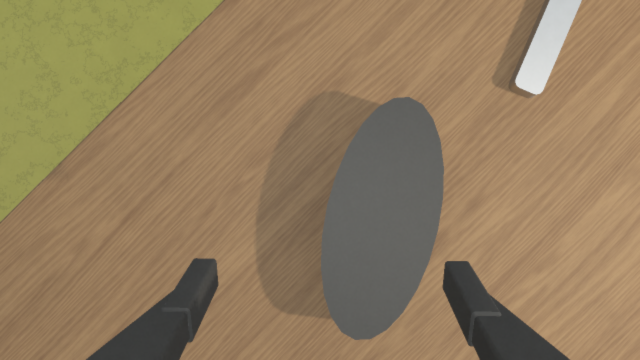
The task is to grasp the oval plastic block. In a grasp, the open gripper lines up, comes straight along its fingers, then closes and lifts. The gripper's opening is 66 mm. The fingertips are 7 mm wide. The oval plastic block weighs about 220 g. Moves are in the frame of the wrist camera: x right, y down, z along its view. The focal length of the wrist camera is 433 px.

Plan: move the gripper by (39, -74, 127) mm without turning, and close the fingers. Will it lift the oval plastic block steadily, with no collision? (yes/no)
no
